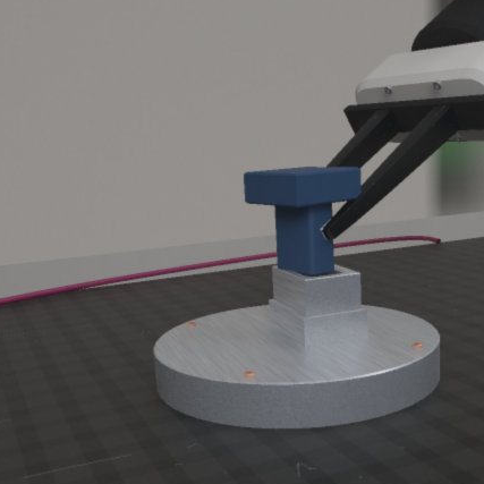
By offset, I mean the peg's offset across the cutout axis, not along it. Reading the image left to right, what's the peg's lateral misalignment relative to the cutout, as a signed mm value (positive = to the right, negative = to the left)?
-4.3 mm

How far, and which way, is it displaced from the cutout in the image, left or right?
4.3 mm left
